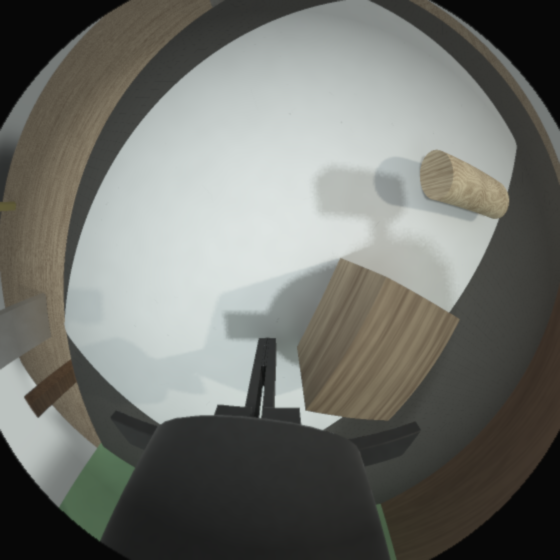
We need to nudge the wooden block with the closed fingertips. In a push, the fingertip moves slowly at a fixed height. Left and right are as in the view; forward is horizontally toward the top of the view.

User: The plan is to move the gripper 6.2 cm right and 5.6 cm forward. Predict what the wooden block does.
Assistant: It slides, and turns clockwise by about 20° (seen from above).

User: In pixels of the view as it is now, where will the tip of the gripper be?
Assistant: [360, 269]

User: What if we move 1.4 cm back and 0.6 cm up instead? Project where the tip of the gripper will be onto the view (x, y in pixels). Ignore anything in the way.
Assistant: [267, 367]

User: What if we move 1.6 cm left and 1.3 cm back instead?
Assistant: [246, 360]
